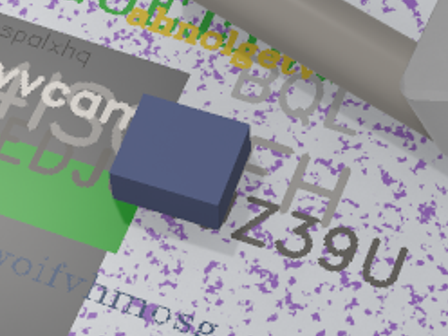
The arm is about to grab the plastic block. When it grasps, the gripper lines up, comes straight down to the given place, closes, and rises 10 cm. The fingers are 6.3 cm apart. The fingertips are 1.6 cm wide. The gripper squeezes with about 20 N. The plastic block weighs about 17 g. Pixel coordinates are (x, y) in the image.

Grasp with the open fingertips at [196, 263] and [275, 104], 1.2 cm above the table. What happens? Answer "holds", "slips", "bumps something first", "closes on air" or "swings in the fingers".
holds
